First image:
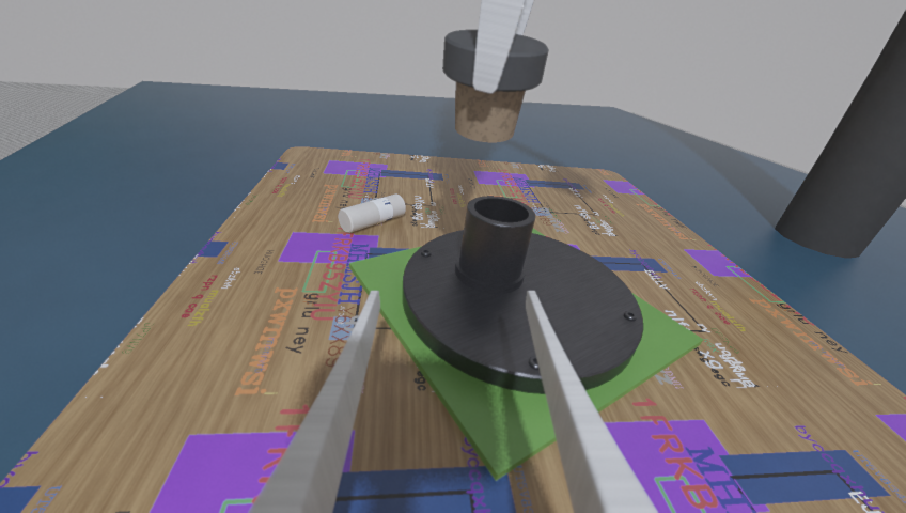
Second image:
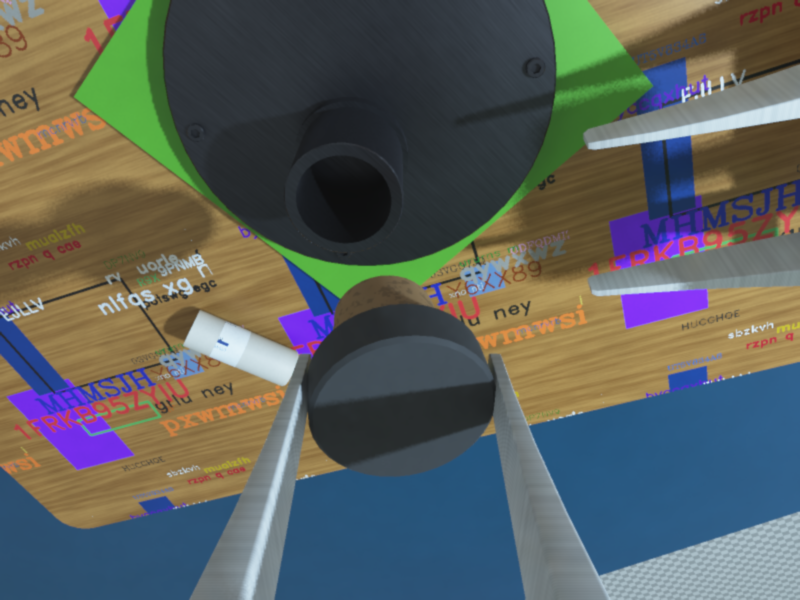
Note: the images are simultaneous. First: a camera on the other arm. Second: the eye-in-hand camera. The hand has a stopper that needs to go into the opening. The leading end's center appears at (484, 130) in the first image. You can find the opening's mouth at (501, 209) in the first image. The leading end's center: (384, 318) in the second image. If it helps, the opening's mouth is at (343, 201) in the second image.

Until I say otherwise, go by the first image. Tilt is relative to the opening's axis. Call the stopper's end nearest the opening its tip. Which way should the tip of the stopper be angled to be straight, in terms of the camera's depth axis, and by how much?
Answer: Toward the camera, 8°

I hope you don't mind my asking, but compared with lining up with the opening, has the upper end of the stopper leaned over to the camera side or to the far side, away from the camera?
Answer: Camera side

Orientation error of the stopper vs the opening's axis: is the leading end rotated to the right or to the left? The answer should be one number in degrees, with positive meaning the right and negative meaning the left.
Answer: 0

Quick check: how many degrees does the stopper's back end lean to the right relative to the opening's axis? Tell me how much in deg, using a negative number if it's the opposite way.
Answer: 0

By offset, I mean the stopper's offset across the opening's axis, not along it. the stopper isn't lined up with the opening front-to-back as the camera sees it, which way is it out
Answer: forward, toward the camera

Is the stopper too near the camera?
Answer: Yes
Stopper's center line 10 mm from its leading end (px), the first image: (487, 108)
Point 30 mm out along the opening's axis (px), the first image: (511, 156)
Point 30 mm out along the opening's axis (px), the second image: (335, 247)
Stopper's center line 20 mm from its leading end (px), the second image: (394, 365)
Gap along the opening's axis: 43.9 mm
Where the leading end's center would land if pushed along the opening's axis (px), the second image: (386, 241)
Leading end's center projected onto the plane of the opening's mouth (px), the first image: (471, 214)
